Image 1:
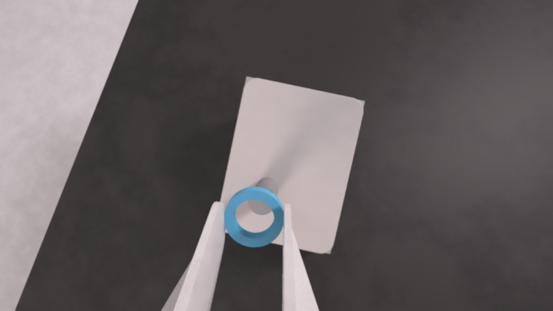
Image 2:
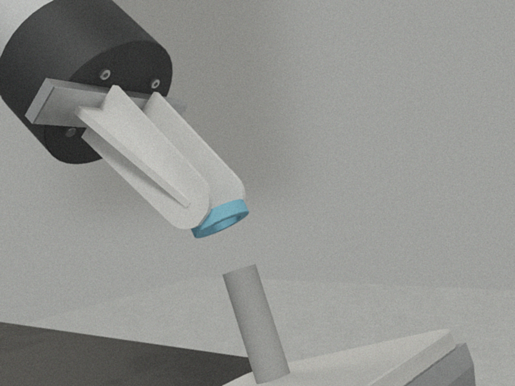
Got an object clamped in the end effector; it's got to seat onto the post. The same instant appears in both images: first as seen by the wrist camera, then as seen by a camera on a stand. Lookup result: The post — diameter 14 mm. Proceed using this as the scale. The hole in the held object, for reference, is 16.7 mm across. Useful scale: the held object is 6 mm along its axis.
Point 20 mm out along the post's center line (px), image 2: (224, 222)

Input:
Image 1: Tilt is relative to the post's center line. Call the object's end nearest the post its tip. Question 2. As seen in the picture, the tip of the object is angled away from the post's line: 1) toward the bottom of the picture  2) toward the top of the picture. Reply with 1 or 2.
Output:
2

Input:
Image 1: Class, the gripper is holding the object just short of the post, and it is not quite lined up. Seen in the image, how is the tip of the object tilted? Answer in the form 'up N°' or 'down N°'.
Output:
up 8°
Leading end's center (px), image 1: (255, 214)

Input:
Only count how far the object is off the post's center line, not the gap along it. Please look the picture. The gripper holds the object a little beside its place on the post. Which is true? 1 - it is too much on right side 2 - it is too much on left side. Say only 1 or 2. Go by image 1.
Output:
2

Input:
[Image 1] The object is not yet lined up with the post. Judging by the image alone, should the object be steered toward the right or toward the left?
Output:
Toward the right

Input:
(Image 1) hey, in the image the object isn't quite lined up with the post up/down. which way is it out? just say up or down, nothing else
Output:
down
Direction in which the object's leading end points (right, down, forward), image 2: [0.43, 0.88, -0.19]
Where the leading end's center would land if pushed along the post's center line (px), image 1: (259, 204)
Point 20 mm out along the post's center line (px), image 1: (257, 210)
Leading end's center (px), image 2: (222, 225)
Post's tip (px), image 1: (261, 200)
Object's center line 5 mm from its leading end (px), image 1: (253, 218)
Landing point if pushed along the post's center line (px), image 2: (236, 270)
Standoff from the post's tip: 19.3 mm
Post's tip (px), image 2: (239, 269)
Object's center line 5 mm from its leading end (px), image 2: (217, 214)

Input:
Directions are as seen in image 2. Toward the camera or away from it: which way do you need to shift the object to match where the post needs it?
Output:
Toward

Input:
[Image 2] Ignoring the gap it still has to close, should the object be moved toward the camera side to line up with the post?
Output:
Yes
